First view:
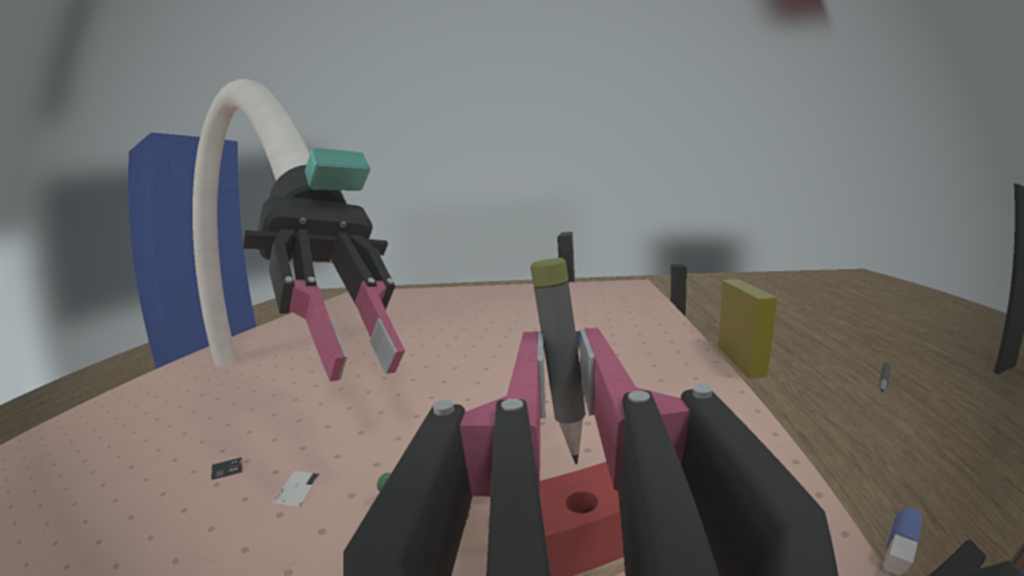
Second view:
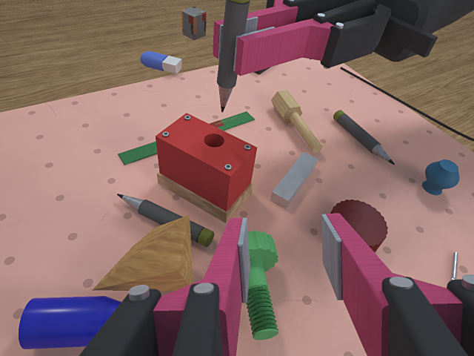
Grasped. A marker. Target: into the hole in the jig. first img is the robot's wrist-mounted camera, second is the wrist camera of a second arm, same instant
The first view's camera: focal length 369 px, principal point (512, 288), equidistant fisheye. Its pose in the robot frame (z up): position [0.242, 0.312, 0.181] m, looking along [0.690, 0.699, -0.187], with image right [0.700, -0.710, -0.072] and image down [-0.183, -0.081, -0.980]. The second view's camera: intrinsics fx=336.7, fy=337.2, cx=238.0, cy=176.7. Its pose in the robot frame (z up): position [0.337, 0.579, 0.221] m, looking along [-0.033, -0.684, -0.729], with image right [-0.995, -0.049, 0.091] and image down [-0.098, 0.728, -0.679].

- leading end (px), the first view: (576, 463)
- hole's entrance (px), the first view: (581, 502)
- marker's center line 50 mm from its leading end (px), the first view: (562, 356)
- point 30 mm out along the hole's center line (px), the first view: (583, 453)
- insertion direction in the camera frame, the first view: [0.07, 0.98, 0.19]
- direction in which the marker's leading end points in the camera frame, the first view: [0.17, 0.97, 0.17]
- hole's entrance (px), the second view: (214, 140)
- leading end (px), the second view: (222, 111)
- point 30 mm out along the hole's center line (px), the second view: (215, 107)
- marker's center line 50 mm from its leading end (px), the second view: (231, 46)
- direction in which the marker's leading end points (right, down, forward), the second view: [-0.15, 0.61, 0.78]
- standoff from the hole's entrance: 27 mm
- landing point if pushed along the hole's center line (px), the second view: (220, 141)
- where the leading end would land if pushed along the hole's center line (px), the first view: (575, 507)
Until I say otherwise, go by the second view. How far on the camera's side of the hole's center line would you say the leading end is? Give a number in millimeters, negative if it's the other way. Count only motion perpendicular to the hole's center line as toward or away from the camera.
1
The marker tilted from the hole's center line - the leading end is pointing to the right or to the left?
left
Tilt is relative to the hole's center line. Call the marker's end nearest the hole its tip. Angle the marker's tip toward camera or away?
toward
